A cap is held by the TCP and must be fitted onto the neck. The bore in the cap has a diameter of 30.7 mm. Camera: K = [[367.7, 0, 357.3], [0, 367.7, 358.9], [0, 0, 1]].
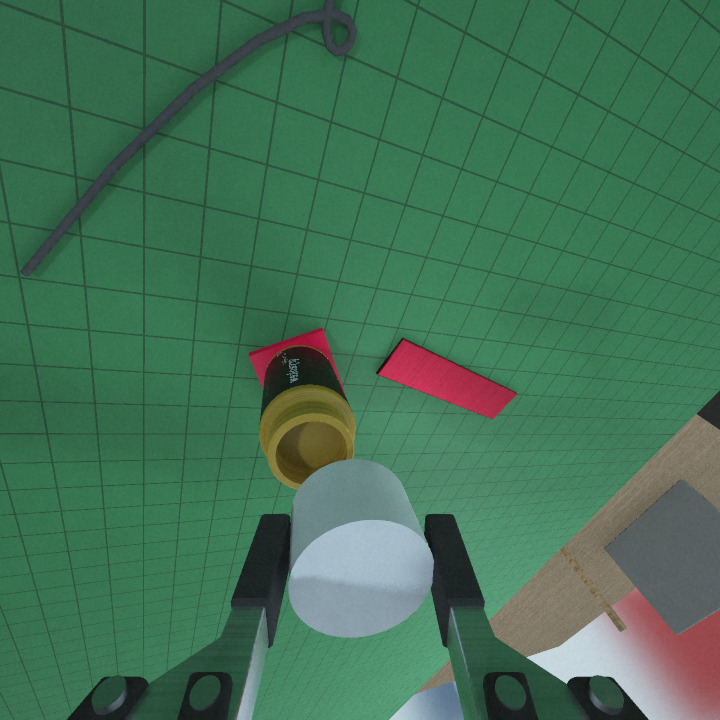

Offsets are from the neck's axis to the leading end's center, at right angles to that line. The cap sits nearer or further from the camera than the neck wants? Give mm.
Further, 9.5 mm.

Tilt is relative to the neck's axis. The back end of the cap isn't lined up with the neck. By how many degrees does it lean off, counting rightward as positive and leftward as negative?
-3°

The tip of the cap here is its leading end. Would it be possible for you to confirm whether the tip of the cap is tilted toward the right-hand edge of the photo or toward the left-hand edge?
It is tilted toward the right-hand edge.

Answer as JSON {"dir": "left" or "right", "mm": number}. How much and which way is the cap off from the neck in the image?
{"dir": "right", "mm": 7.8}

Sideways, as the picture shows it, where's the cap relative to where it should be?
Too far right

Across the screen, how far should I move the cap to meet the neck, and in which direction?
7.8 mm to the left
